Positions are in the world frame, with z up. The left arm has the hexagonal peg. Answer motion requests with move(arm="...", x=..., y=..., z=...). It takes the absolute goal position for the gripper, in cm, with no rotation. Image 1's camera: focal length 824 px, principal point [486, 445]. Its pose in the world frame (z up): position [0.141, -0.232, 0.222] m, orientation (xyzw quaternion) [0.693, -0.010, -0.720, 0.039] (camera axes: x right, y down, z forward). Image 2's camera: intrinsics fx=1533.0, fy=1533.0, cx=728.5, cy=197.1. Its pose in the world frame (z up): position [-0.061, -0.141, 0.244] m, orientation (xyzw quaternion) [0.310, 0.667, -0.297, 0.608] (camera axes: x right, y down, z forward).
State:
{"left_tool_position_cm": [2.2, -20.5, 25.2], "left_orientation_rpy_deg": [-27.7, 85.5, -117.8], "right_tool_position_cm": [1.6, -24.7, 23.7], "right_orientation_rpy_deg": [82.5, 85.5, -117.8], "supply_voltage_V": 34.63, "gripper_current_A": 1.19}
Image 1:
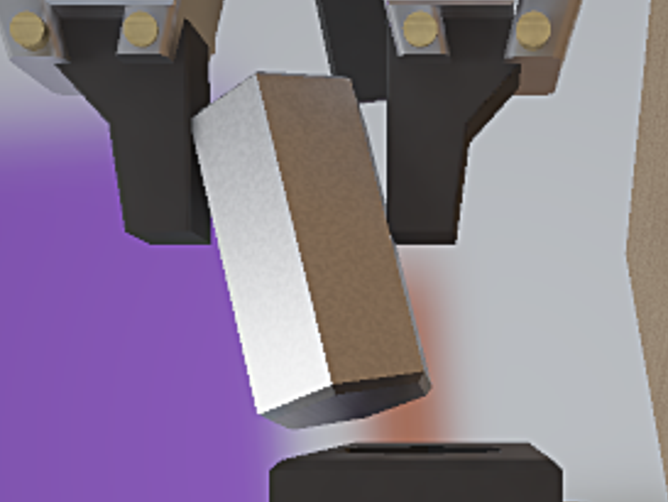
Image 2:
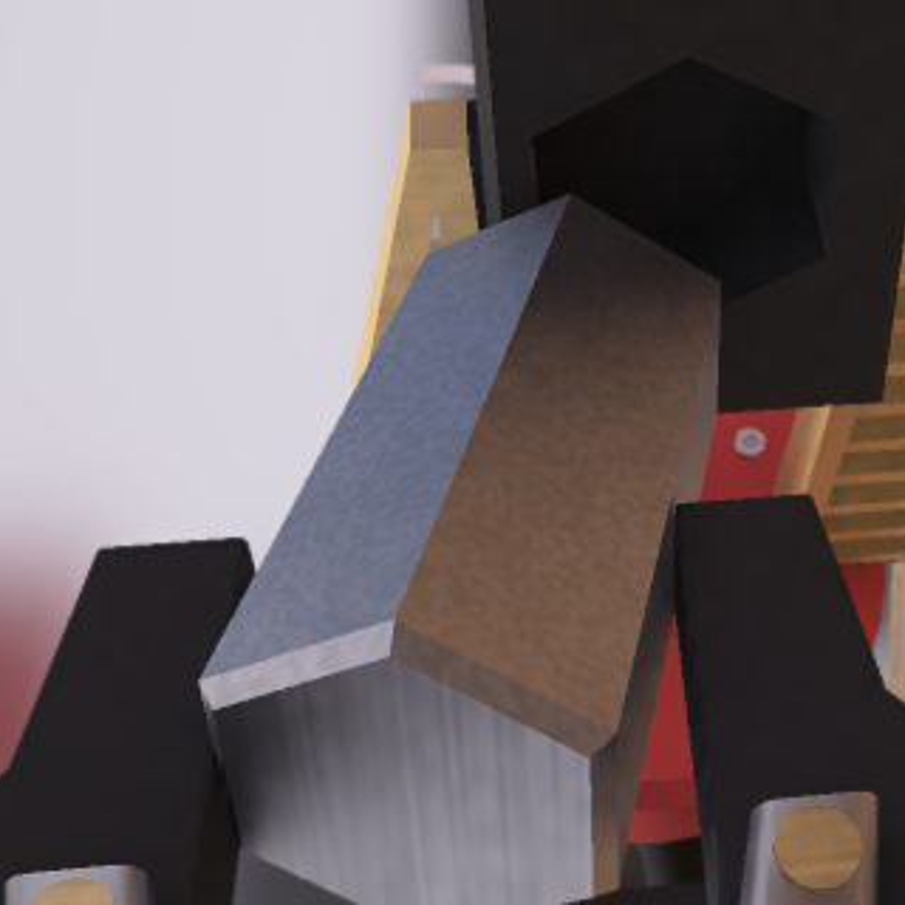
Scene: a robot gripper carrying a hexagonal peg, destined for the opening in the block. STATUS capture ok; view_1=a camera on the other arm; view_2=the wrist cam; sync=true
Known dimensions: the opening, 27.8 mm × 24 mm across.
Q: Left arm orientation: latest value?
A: [-27.7, 85.5, -117.8]
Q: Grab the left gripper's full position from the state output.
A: [2.2, -20.5, 25.2]
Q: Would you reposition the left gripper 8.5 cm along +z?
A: move(arm="left", x=2.2, y=-20.5, z=33.7)
